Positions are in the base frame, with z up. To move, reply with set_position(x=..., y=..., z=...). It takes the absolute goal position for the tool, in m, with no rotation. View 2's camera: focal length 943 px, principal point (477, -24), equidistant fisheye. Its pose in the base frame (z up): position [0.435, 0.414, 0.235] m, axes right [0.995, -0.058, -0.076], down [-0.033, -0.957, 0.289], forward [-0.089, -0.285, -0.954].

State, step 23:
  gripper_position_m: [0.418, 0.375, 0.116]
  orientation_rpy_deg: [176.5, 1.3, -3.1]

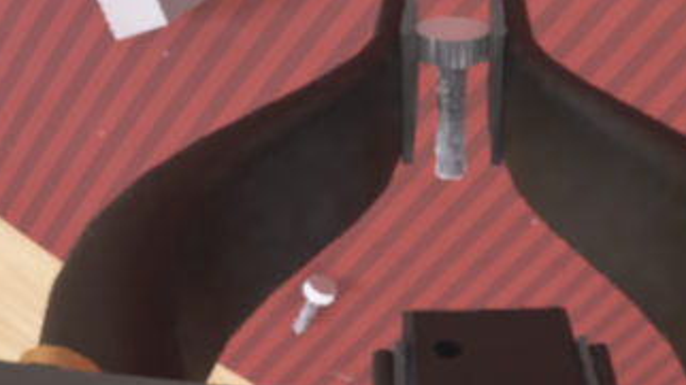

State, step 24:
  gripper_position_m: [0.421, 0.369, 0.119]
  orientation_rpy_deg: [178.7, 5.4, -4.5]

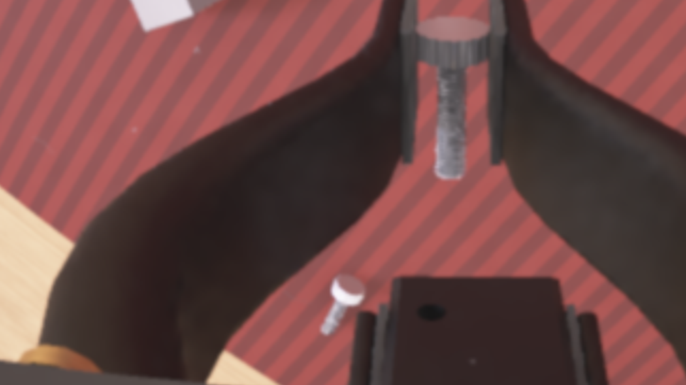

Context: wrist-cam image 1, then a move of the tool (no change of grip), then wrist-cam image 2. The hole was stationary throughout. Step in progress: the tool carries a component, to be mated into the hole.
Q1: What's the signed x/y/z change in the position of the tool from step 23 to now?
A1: [0.003, -0.006, 0.003]
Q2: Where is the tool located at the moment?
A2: [0.421, 0.369, 0.119]
